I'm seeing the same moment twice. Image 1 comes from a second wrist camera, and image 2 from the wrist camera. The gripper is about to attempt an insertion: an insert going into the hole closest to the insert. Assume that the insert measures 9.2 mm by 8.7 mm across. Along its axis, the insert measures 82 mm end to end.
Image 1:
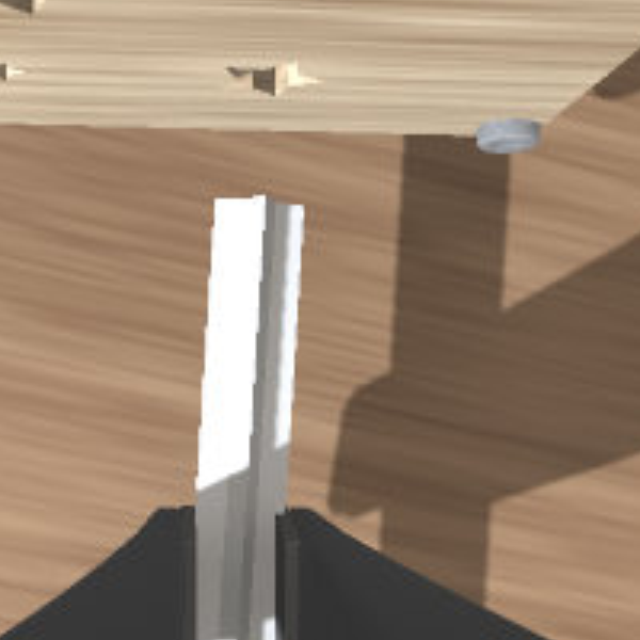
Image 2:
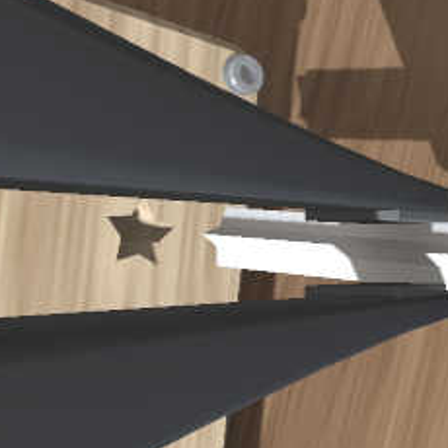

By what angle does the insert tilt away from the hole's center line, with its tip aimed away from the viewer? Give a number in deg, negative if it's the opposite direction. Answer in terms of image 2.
1
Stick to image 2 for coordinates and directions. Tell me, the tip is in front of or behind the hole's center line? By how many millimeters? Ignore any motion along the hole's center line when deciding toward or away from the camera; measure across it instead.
behind, 7 mm
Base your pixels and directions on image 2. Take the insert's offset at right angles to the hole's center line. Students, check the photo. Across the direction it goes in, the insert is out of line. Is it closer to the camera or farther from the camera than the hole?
Farther
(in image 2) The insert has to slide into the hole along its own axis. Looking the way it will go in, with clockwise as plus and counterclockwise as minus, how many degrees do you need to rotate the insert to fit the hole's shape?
+18°
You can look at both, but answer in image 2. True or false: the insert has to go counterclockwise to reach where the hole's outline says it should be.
False.
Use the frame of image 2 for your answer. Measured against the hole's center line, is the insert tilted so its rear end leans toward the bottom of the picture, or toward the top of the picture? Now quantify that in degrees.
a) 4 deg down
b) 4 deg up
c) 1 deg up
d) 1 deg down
a
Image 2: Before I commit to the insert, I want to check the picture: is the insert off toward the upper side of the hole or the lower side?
It's off toward the lower side in the picture.
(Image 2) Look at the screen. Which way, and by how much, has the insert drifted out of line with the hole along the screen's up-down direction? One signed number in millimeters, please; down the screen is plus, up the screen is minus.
+1 mm
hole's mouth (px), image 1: [267, 79]
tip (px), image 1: [257, 205]
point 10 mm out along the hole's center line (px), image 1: [268, 179]
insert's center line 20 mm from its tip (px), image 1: [245, 398]
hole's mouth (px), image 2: [140, 233]
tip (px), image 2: [230, 237]
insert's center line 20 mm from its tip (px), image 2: [321, 245]
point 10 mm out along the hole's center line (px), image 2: [183, 232]
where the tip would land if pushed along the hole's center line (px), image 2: [184, 238]
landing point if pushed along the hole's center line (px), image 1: [256, 101]
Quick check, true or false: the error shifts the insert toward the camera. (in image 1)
False
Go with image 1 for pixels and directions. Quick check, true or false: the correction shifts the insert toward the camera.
True
